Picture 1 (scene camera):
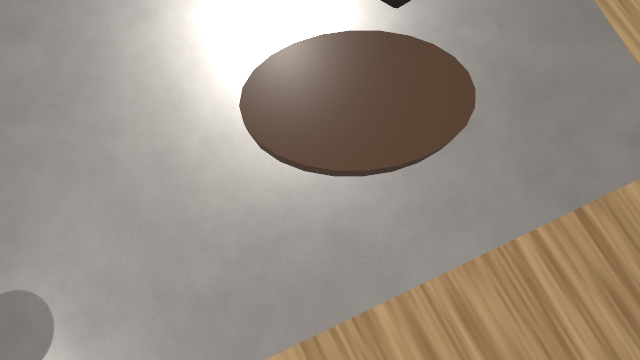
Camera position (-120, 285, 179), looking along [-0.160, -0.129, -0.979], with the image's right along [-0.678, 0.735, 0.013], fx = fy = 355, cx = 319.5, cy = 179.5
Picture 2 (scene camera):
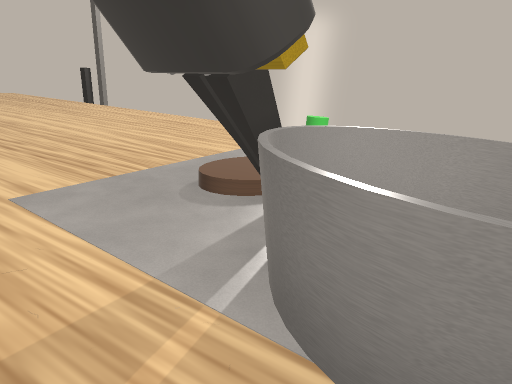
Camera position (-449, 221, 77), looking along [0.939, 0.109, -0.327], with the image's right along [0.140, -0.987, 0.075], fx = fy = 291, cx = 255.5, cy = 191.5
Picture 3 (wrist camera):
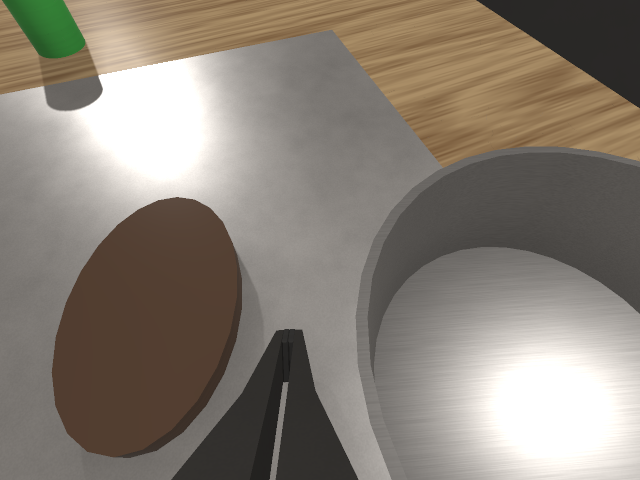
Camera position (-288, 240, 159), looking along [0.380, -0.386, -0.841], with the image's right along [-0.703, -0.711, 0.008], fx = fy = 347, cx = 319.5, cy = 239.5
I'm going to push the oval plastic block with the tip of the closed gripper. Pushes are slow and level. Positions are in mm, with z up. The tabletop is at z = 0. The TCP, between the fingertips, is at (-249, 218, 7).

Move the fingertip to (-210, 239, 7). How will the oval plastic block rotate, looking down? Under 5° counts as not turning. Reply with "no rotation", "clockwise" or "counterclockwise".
no rotation

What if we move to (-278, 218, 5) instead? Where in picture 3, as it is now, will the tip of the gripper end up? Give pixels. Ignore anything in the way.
(337, 399)
